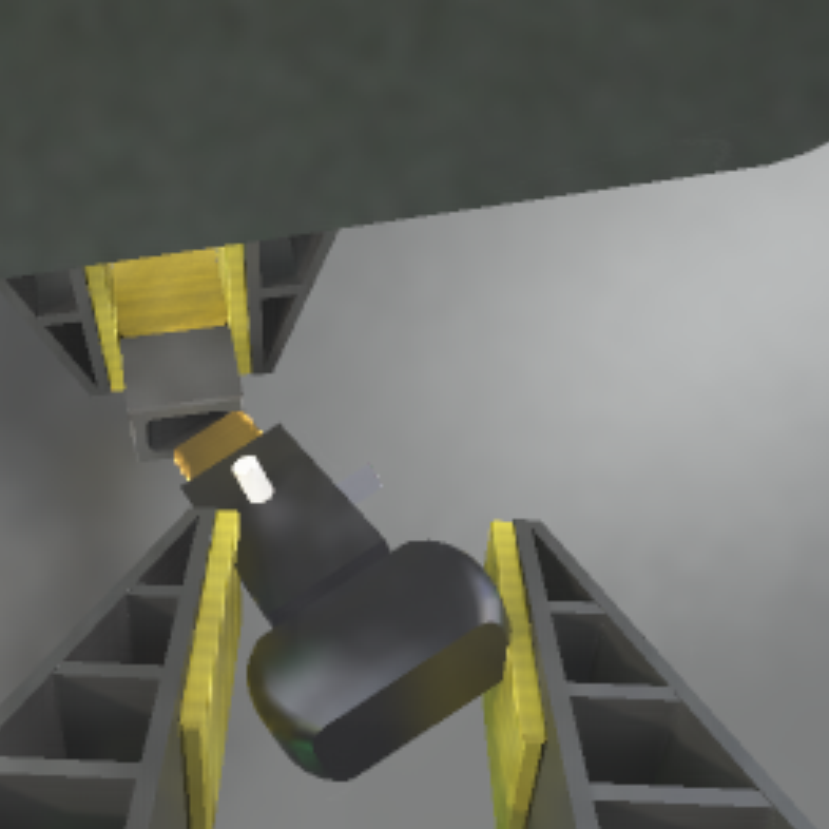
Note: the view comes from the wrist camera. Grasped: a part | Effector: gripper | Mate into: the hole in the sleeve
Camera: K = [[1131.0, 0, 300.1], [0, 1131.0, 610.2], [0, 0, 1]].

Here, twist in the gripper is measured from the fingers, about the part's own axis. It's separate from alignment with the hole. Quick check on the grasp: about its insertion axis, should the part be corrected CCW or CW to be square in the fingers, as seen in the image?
CW

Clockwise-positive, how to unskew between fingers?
+26°

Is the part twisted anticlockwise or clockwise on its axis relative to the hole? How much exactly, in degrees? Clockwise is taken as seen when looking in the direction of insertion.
18° anticlockwise

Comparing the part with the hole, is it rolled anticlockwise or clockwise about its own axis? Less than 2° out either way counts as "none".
anticlockwise

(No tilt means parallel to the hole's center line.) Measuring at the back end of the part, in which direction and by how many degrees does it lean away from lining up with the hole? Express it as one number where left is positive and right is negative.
-15°

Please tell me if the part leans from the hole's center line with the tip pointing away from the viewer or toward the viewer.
away

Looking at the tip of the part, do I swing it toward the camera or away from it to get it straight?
Toward

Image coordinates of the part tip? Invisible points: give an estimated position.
[214, 444]

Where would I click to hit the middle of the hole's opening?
[189, 431]

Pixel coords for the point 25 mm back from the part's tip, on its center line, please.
[291, 543]

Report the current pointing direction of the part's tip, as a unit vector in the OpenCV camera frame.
[-0.39, -0.54, 0.75]

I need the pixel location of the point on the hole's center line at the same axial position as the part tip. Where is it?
[191, 446]

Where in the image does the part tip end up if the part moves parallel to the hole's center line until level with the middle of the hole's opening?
[211, 429]
